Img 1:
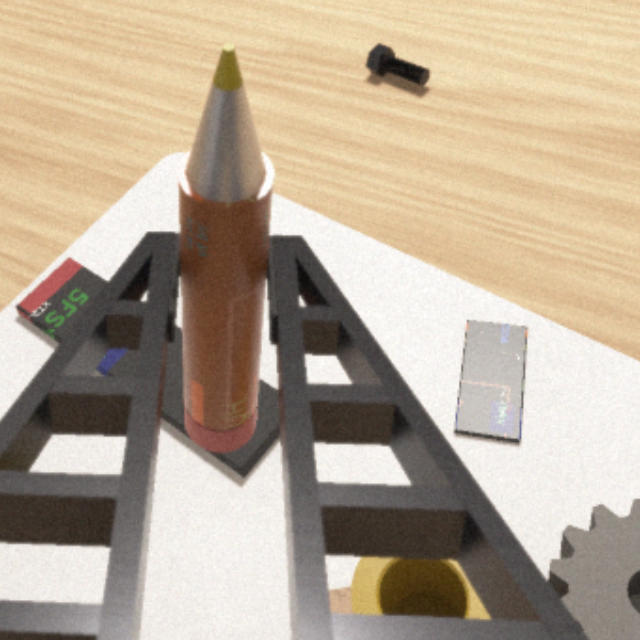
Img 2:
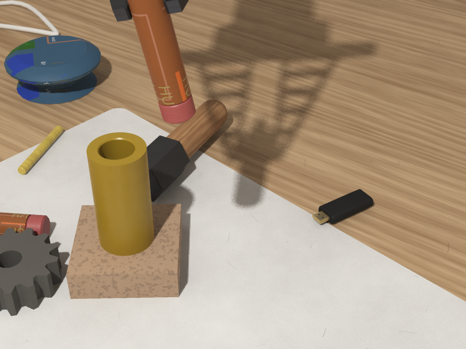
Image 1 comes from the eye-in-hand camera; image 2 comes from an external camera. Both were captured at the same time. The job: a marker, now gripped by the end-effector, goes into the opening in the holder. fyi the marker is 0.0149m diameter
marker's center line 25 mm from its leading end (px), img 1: (221, 353)
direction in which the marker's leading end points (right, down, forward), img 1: [0.01, 0.73, 0.68]
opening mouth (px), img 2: (116, 148)
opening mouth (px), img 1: (422, 596)
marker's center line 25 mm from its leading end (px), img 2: (165, 65)
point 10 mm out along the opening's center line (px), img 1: (419, 576)
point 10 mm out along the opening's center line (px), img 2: (114, 131)
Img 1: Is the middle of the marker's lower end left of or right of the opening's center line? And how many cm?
3.19 cm left
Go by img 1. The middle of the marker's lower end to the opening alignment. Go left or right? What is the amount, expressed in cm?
3.19 cm right
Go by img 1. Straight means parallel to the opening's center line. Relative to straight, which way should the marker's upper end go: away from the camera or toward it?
Its upper end should go away from the camera.
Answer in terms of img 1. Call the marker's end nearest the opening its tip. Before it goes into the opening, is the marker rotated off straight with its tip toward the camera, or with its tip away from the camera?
It's rotated with its tip away from the camera.
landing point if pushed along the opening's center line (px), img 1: (248, 501)
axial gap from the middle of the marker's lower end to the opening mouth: 3.53 cm
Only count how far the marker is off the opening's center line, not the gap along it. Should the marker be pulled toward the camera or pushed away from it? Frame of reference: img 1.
pulled
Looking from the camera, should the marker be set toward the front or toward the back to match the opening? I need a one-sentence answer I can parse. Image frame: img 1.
It should be set toward the front.
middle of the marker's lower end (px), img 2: (179, 115)
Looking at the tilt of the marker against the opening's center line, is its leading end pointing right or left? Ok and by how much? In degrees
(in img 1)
11° left
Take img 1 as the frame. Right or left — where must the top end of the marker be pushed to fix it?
It must be pushed to the left.
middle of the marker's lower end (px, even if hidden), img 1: (220, 421)
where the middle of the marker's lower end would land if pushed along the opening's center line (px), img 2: (183, 180)
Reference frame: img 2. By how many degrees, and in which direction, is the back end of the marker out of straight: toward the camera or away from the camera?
3°, away from the camera
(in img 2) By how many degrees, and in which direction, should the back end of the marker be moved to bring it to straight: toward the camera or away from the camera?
3°, toward the camera
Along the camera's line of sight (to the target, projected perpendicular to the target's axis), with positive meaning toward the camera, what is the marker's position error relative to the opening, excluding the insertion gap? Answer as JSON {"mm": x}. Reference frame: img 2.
{"mm": 30.7}
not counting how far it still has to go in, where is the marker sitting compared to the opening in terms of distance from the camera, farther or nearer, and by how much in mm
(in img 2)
nearer, 30.7 mm
